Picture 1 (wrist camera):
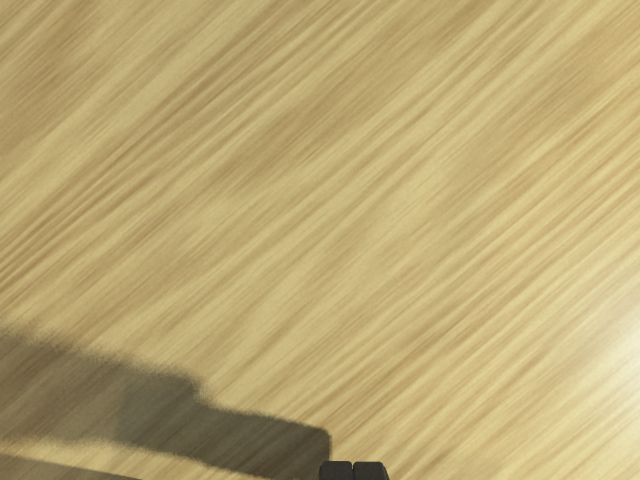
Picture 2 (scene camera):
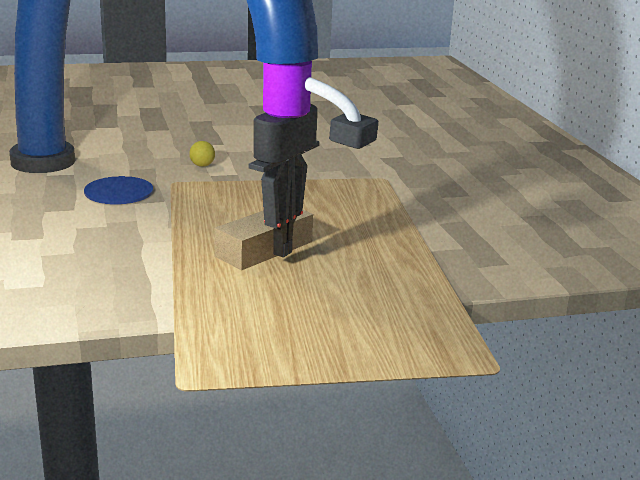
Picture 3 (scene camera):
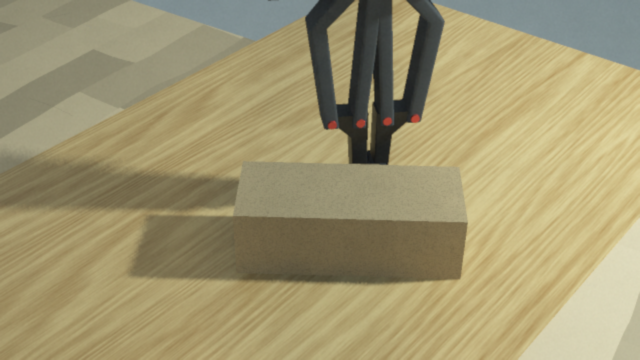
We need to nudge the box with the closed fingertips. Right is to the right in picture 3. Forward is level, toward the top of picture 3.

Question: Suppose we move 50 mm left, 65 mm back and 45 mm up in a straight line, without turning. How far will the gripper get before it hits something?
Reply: About 12 mm
